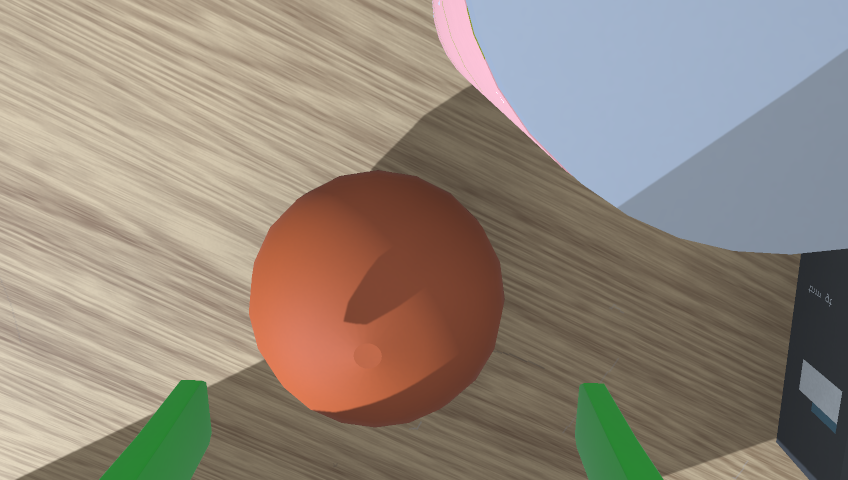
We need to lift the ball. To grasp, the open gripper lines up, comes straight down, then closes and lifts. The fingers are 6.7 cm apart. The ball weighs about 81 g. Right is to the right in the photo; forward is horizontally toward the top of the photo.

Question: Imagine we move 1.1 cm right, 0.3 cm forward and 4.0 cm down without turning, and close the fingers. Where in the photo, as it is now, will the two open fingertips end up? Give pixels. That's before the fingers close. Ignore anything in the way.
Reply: [307, 305] and [584, 307]

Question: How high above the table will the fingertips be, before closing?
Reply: 4.1 cm

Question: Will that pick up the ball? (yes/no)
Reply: no
